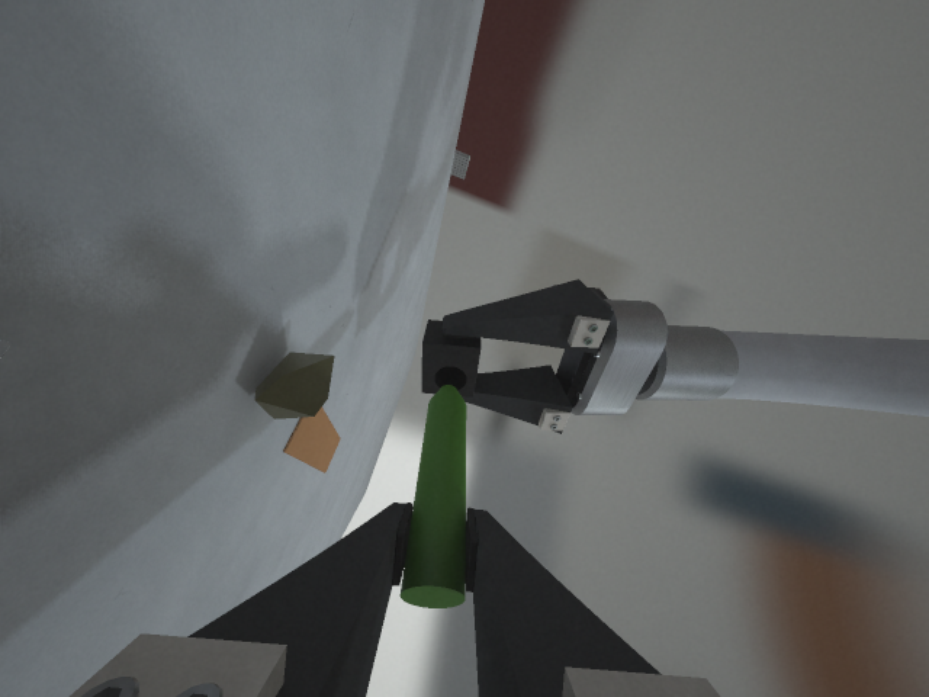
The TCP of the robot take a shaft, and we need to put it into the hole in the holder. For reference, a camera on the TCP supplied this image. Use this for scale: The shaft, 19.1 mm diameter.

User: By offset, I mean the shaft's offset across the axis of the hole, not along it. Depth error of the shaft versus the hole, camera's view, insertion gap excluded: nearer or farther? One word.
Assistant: nearer

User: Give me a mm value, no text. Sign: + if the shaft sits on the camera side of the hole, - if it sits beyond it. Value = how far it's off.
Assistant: 10
